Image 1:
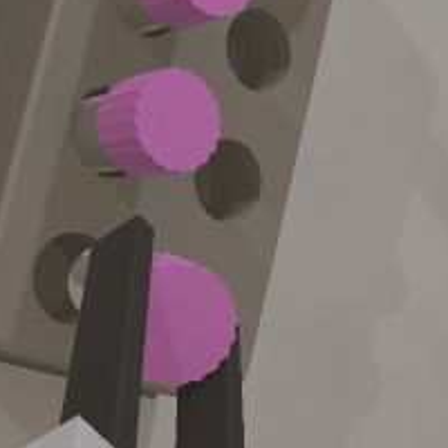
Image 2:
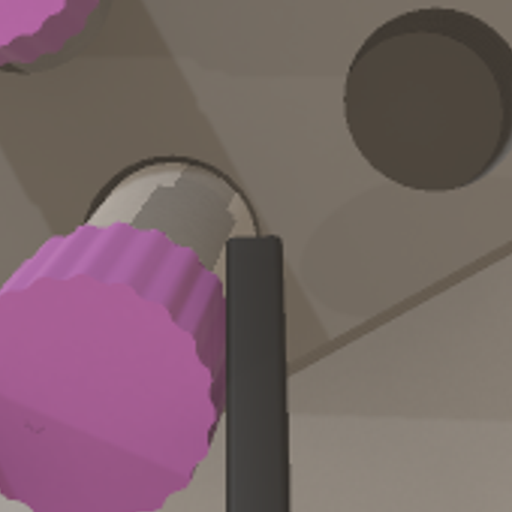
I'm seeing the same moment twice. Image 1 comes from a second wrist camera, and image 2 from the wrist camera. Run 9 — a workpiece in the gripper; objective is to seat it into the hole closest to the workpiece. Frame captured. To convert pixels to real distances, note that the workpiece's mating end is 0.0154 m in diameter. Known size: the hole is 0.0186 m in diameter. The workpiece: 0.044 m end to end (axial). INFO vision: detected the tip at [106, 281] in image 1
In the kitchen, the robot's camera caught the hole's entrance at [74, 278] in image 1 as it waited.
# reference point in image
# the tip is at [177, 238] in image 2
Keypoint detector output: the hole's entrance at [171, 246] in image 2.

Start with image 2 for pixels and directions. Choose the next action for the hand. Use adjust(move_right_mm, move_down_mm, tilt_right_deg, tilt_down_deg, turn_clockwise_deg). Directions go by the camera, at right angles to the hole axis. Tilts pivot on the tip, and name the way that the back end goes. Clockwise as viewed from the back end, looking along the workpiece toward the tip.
adjust(-1.4, 0.8, 5, -16, 0)
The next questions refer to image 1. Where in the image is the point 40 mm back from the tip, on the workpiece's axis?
[172, 320]
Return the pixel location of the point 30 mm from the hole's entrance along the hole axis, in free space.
[156, 282]
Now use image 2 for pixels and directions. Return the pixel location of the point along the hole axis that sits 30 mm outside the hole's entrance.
[144, 247]
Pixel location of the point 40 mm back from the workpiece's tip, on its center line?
[92, 385]
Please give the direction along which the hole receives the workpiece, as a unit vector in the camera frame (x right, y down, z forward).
[0.01, -0.04, 1.00]
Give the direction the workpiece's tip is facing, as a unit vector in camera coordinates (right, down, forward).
[0.10, -0.31, 0.94]
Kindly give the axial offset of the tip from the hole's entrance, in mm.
10 mm
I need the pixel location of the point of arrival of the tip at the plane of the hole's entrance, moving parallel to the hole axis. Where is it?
[184, 238]
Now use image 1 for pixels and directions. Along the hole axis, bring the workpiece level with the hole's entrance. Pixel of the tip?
[81, 280]
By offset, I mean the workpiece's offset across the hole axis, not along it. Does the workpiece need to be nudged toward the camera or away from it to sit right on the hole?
Toward it
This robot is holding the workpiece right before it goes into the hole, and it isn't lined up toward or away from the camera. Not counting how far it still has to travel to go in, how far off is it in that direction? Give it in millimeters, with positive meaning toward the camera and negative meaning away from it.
-2 mm
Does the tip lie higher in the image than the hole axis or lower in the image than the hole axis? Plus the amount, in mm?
0 mm
